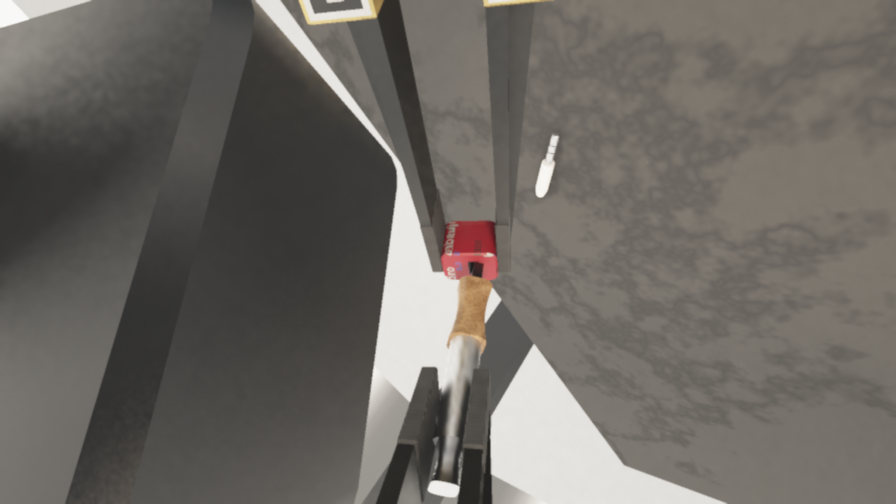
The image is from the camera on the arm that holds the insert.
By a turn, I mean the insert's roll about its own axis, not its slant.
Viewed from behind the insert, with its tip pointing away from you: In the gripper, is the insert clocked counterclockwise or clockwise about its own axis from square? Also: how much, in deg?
clockwise, 14 deg
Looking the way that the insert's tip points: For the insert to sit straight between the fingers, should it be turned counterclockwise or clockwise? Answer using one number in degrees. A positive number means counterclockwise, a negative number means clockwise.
14
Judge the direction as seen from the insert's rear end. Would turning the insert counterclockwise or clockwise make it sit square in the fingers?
counterclockwise
